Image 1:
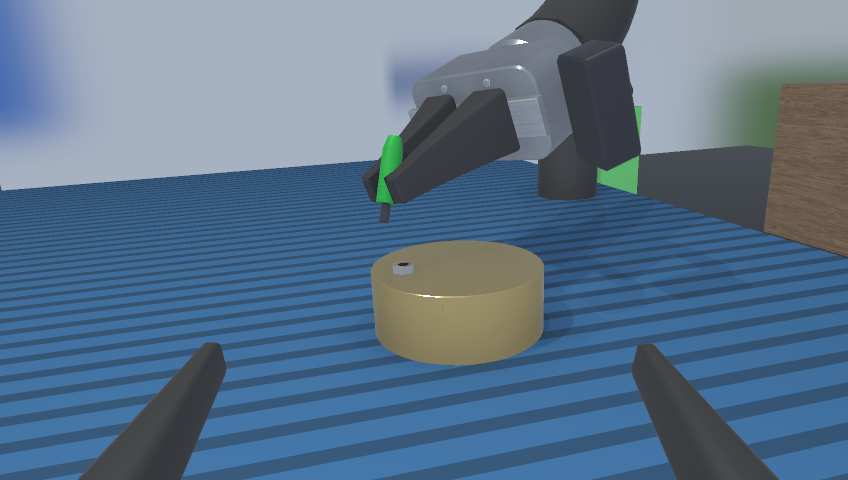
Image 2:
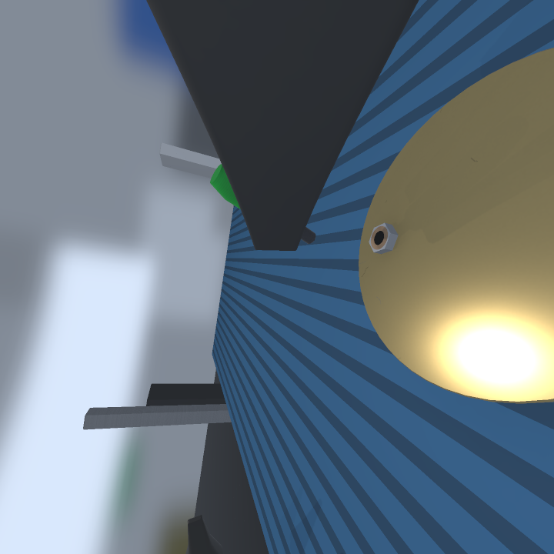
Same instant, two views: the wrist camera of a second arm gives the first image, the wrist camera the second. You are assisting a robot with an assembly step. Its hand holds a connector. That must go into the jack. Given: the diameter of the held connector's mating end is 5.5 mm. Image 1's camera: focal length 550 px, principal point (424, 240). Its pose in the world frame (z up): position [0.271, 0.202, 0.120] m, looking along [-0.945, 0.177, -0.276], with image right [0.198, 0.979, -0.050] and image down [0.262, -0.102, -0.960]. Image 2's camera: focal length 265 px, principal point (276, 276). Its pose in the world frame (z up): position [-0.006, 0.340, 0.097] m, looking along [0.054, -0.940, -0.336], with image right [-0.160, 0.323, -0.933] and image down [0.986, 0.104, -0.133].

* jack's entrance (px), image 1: (403, 264)
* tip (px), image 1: (383, 223)
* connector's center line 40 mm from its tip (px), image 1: (392, 151)
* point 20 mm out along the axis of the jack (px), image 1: (401, 230)
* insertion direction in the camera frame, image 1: [0.05, 0.96, 0.28]
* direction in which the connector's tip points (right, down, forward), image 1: [-0.12, 0.99, -0.05]
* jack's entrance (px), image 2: (379, 237)
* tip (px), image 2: (312, 239)
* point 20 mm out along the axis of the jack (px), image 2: (339, 228)
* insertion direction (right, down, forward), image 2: [0.93, 0.13, 0.34]
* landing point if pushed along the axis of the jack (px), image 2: (362, 249)
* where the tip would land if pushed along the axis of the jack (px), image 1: (387, 269)
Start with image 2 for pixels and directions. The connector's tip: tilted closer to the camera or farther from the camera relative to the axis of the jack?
farther
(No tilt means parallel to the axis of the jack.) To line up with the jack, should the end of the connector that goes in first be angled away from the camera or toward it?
toward
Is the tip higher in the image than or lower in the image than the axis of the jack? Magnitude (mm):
lower, 6 mm
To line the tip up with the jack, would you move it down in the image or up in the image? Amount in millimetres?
up, 6 mm
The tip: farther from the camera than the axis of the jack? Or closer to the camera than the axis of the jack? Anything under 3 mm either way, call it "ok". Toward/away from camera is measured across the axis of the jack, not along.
farther
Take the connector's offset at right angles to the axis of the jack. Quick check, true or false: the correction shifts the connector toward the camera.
True
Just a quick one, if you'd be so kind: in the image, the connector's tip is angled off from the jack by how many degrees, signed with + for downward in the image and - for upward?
+18.3°
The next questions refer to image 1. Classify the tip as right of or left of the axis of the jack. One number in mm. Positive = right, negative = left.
-9
